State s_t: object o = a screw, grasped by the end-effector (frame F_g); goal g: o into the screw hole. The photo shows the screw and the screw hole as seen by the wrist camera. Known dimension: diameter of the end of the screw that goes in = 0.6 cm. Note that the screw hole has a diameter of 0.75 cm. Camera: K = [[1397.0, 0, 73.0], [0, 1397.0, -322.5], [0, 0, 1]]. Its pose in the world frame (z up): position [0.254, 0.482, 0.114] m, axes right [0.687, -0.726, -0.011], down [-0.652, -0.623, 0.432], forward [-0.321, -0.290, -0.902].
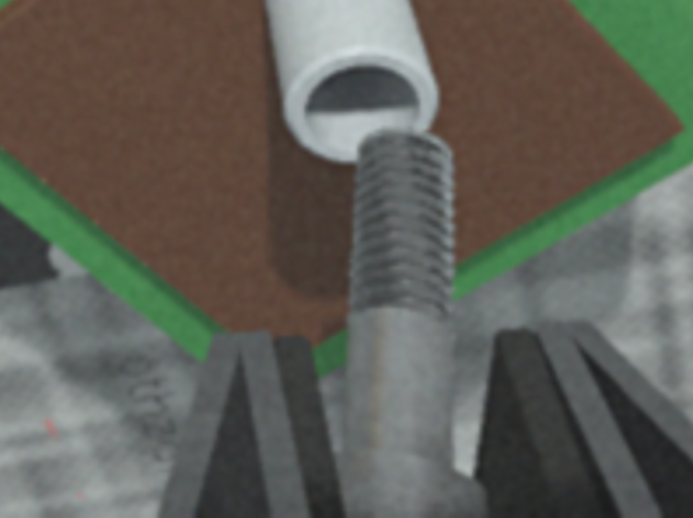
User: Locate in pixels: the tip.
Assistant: (404, 151)
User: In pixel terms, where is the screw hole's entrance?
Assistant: (362, 109)
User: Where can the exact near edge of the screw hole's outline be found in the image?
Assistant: (350, 66)
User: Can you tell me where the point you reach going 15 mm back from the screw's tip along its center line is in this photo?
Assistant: (398, 397)
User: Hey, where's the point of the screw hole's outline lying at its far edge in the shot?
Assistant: (373, 150)
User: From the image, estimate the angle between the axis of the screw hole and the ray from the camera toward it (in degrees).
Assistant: 44
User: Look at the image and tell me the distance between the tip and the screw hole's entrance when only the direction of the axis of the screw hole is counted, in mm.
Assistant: 4.1
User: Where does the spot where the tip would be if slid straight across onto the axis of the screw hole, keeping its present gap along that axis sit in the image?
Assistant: (373, 156)
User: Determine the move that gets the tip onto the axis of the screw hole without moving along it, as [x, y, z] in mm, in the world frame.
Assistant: [-1.6, 1.1, 0.0]
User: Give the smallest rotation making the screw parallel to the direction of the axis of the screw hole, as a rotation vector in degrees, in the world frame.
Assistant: [-3, 19, 0]
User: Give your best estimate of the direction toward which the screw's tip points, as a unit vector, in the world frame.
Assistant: [0.32, 0.05, -0.95]
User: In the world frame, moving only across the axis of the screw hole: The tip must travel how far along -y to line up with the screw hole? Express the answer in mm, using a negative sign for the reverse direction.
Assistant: -1.1
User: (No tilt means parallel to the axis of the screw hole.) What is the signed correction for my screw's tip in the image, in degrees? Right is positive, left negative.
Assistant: -15°
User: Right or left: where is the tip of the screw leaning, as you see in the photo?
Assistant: right
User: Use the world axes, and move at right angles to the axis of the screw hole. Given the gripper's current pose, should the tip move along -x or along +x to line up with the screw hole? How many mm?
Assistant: 1.6 mm -x
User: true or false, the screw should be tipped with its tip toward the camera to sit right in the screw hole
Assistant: false
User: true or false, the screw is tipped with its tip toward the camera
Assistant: true
